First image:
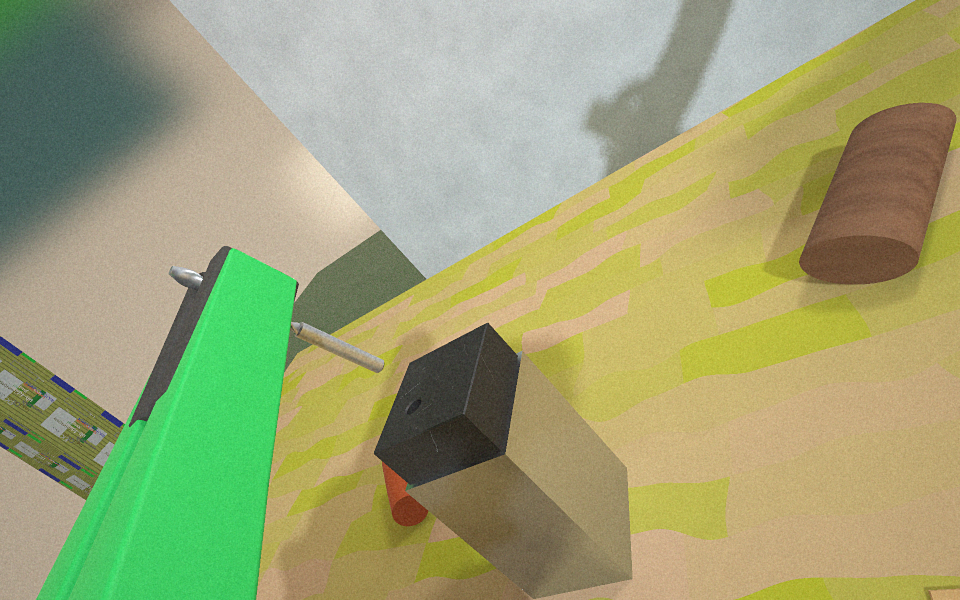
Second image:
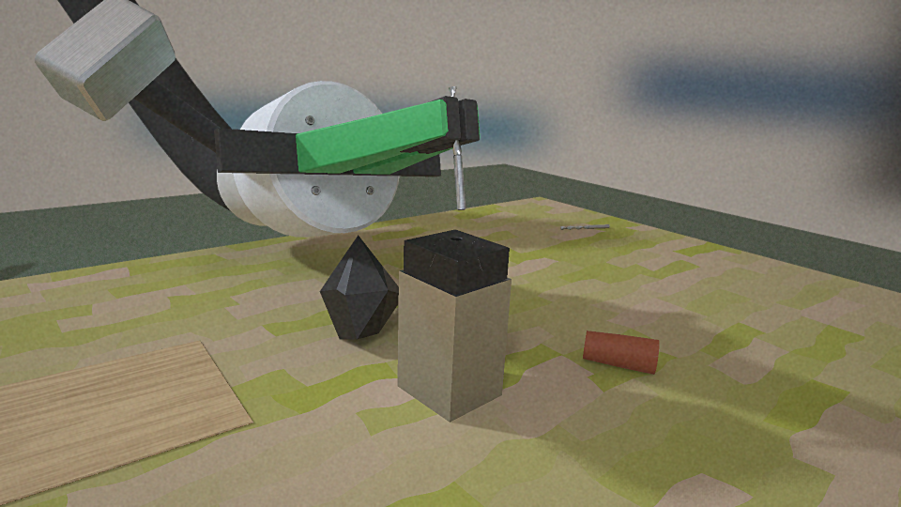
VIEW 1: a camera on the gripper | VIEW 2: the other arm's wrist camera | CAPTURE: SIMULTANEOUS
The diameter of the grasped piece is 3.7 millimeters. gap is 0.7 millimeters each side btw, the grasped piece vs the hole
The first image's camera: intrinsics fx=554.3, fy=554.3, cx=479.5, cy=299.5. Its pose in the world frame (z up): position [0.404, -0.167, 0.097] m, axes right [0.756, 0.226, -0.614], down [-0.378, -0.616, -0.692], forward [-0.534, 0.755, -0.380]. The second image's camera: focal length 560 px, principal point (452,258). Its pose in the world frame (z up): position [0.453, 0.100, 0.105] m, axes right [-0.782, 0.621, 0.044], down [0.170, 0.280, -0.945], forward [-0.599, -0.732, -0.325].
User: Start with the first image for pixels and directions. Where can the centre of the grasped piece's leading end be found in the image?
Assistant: (380,366)

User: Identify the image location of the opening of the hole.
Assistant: (413,406)

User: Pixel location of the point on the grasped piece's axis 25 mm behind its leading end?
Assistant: (291,325)

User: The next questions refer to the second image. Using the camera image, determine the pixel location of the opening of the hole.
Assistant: (456,238)

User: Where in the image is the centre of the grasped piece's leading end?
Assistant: (461,210)

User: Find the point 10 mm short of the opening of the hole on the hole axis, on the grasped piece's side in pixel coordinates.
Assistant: (457,216)

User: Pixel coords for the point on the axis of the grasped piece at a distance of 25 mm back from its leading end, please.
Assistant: (457,151)

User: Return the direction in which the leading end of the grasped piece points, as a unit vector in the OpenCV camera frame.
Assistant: [0.07, 1.00, 0.04]

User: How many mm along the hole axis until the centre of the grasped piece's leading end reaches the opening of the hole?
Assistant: 13 mm

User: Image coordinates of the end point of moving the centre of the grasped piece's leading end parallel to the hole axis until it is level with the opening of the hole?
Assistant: (460,239)

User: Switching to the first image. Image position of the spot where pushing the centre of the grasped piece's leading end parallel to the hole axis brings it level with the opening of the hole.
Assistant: (415,399)

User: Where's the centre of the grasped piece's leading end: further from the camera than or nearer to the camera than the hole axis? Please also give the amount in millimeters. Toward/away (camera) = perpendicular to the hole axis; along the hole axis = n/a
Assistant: Further, 2 mm

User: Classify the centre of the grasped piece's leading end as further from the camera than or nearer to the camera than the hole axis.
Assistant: Further

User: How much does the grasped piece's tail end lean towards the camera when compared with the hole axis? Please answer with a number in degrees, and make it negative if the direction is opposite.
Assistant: 8

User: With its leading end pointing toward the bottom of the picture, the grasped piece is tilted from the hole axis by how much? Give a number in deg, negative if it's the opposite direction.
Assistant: -16

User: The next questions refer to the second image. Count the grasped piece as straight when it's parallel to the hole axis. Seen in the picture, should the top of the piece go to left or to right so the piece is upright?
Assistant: right

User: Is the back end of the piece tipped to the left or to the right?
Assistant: left
